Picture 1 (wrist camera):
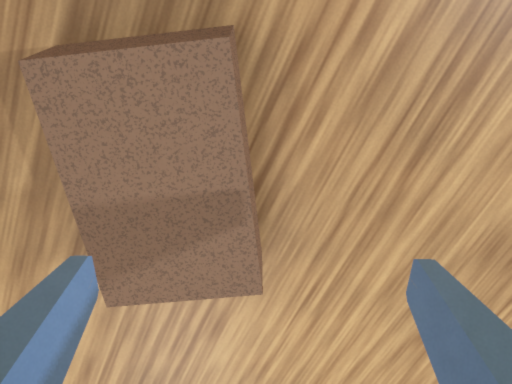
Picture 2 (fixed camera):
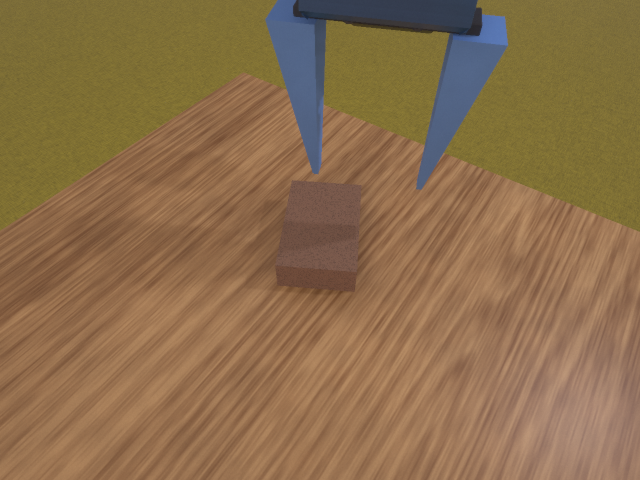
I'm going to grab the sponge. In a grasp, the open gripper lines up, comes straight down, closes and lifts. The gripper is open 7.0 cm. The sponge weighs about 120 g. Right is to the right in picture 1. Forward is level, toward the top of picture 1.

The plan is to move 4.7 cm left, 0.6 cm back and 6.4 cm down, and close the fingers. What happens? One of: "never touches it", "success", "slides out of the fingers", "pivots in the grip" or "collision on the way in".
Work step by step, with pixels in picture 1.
Open fingertips: (26, 173) and (220, 175)
Their height above the table: 1.1 cm
Way in: a finger hits the sponge at (216, 182).
Answer: collision on the way in
